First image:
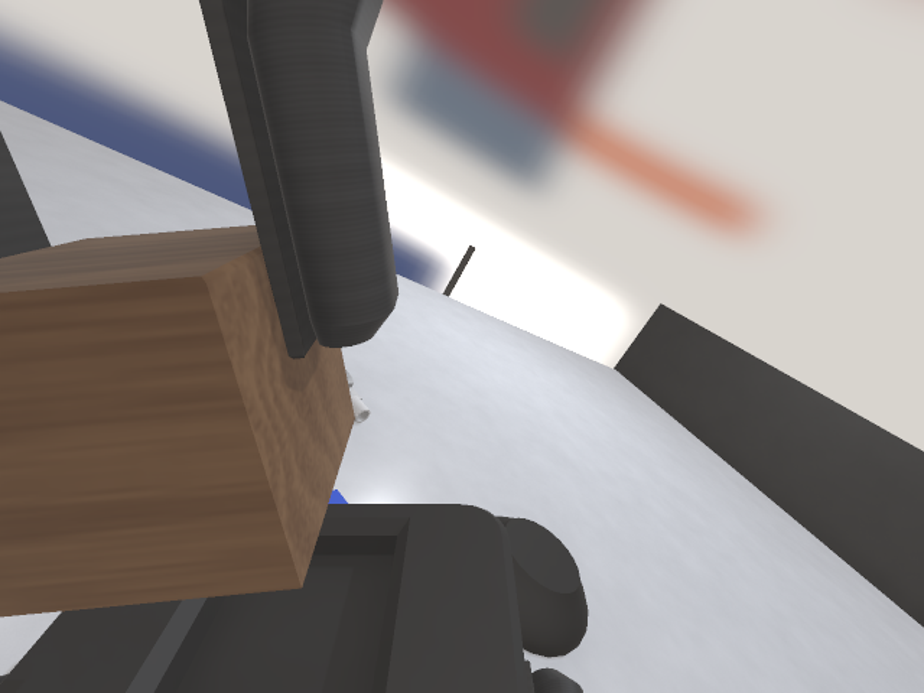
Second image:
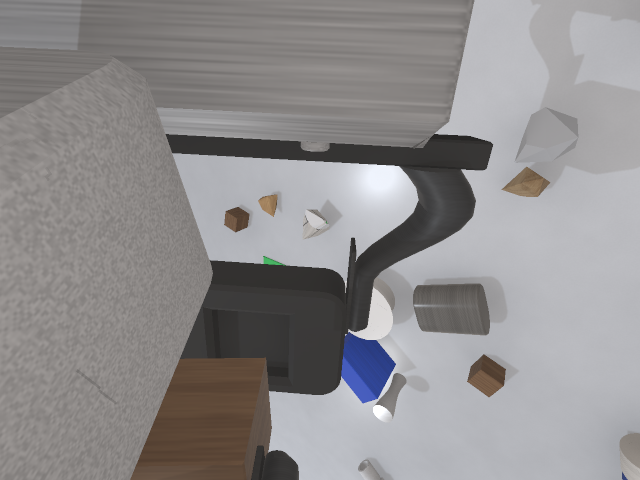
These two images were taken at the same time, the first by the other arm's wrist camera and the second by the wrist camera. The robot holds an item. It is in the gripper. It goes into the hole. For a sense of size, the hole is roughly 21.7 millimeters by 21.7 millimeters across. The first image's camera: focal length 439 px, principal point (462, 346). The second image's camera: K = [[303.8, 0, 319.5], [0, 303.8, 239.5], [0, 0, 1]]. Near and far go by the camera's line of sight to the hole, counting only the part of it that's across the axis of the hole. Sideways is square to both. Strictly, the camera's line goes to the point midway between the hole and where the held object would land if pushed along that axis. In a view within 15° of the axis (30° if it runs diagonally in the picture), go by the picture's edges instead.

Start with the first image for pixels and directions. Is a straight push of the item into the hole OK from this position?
No. Tilt the item's rear end 3 degrees right and 3 degrees towards the camera, pivoting on its leading end. Roll it 3 degrees clockwise, as seen from its rear end. Shift the item 3.5 mm right and 4.7 mm away from the camera. Then guide it straight in.
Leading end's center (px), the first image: (218, 496)
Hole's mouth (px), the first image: (290, 601)
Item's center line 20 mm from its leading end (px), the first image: (127, 255)
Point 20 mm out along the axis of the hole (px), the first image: (255, 463)
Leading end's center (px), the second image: (222, 394)
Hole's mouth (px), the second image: (249, 348)
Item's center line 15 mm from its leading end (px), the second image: (196, 470)
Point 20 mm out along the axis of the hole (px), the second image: (225, 409)
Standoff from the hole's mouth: 21.4 mm
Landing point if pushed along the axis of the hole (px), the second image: (250, 331)
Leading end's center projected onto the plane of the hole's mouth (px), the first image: (266, 654)
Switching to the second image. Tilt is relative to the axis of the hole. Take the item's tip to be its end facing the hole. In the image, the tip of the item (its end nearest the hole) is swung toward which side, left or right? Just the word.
left
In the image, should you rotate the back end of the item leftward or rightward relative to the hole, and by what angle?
Leftward, 4°
